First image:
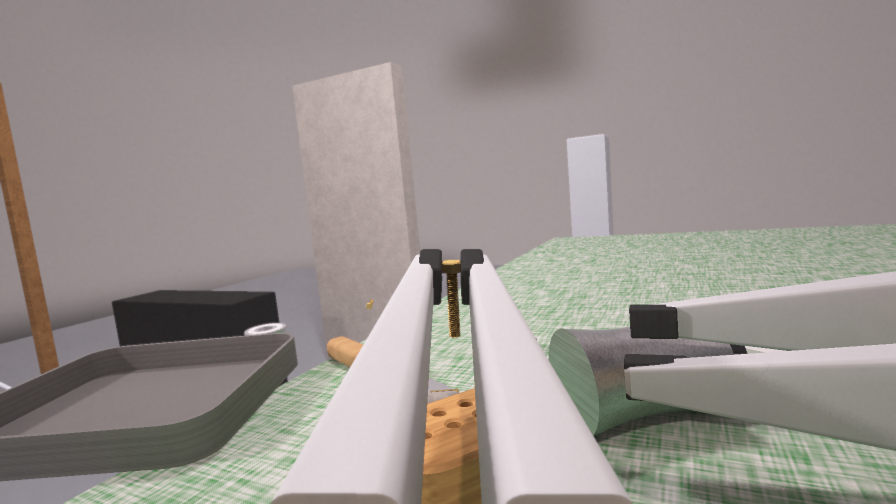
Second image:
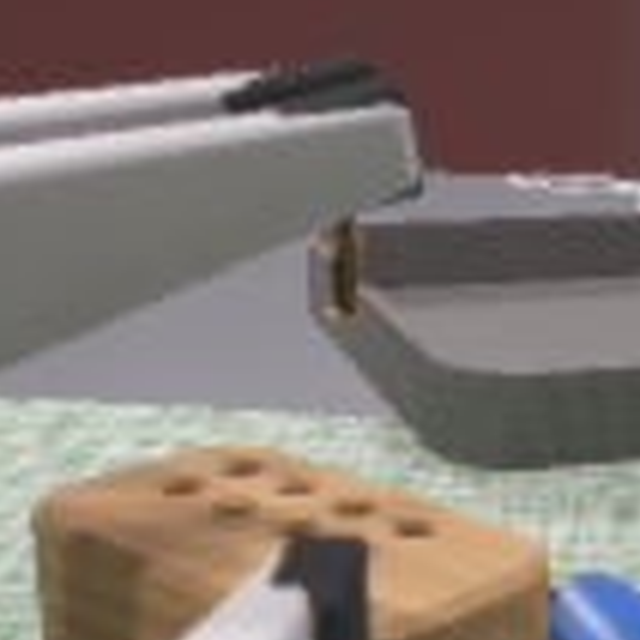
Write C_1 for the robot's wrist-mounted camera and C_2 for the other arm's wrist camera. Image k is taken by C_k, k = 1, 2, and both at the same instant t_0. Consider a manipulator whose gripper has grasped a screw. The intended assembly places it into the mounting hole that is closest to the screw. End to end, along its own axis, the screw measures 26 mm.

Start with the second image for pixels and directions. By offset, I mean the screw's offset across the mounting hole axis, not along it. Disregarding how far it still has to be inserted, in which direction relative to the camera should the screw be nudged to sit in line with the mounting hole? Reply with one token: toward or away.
toward
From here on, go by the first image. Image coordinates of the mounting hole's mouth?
(466,402)
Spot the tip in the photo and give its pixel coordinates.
(454,336)
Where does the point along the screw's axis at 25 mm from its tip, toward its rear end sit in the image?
(451,263)
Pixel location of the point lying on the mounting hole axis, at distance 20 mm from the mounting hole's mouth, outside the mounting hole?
(460,346)
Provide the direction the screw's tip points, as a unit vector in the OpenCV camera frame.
[0.05, 0.99, 0.16]
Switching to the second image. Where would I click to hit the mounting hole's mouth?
(352,507)
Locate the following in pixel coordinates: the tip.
(346,316)
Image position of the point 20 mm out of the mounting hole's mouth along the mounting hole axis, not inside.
(349,350)
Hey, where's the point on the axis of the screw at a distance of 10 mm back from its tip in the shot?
(342,234)
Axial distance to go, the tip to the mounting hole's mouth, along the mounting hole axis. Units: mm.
23.7 mm
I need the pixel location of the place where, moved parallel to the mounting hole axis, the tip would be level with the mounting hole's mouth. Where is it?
(350,502)
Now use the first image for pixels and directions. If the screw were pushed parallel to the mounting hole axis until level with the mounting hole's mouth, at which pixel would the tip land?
(461,403)
